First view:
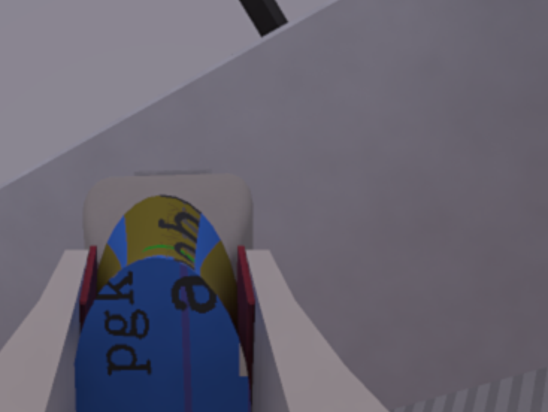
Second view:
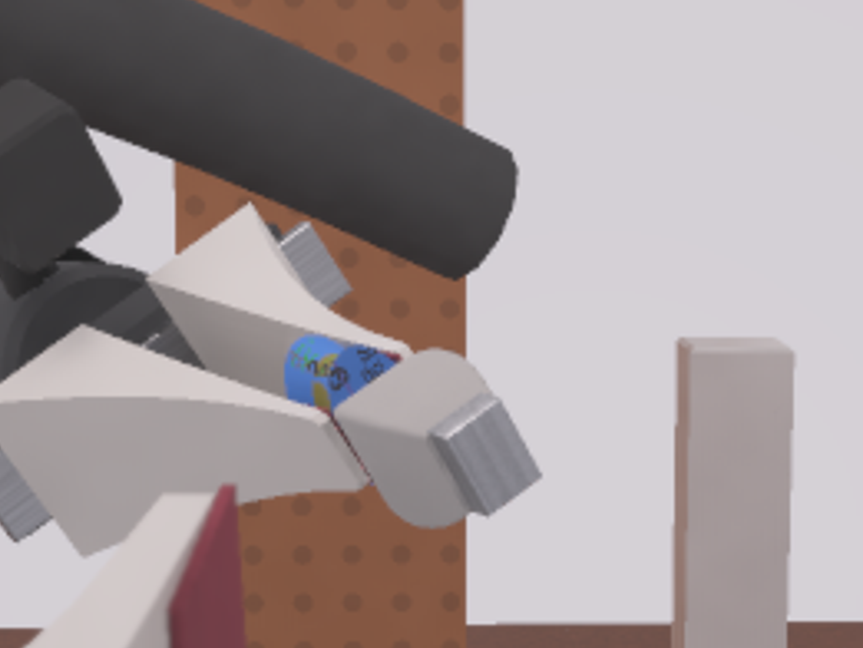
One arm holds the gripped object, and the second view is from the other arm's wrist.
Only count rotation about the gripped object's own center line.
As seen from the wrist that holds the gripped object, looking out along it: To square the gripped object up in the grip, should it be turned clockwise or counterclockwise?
Clockwise

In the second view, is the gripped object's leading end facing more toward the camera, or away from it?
Toward

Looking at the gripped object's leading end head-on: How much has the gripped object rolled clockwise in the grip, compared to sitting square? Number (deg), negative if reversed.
2

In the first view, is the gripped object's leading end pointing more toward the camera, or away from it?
Away
